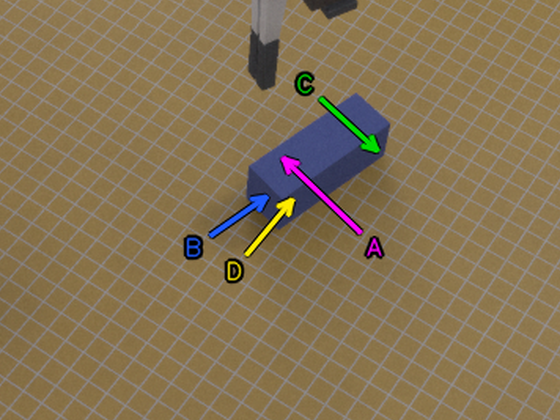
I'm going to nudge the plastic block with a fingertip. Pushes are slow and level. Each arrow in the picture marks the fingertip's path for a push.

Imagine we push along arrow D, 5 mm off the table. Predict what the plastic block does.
It slides along with almost no turn.
